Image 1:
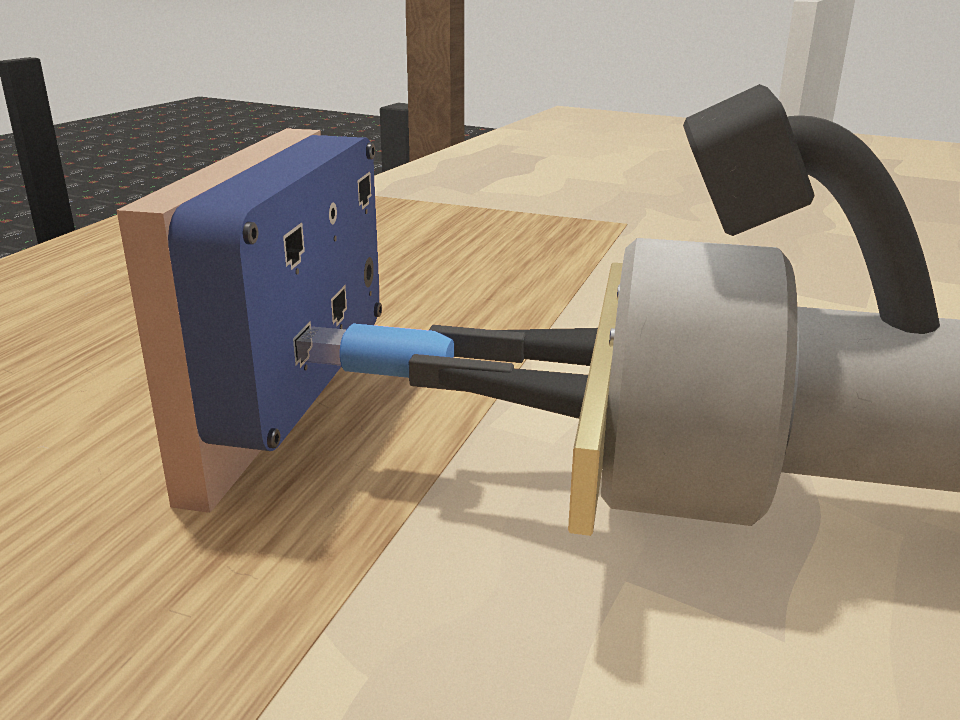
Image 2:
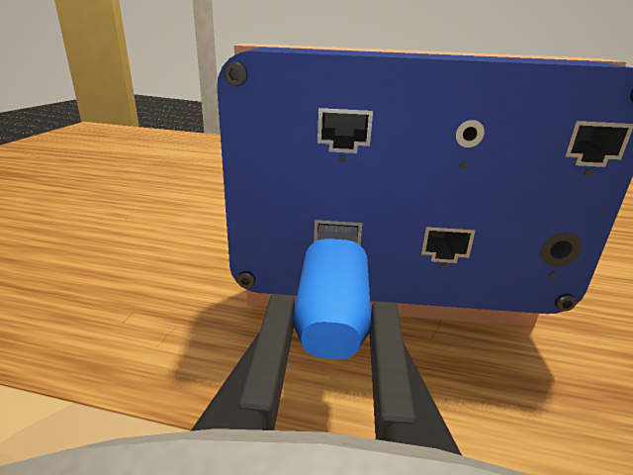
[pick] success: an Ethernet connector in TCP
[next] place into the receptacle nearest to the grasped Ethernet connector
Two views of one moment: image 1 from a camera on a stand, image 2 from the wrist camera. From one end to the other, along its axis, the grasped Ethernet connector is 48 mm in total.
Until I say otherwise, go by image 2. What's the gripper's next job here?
It's lined up and straight, so guide it straight in.
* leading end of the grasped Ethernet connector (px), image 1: (303, 342)
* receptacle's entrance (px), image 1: (303, 343)
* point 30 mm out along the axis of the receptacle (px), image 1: (393, 351)
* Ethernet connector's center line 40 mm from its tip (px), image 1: (425, 354)
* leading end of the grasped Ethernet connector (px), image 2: (337, 235)
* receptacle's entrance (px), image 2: (337, 235)
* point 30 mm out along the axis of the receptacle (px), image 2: (333, 291)
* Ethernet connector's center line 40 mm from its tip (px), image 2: (332, 317)
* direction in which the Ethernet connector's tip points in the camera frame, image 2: [0.07, -0.46, 0.89]
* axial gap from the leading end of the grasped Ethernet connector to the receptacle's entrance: 0.2 mm
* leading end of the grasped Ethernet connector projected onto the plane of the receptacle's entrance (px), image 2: (337, 235)
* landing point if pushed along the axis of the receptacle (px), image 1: (303, 342)
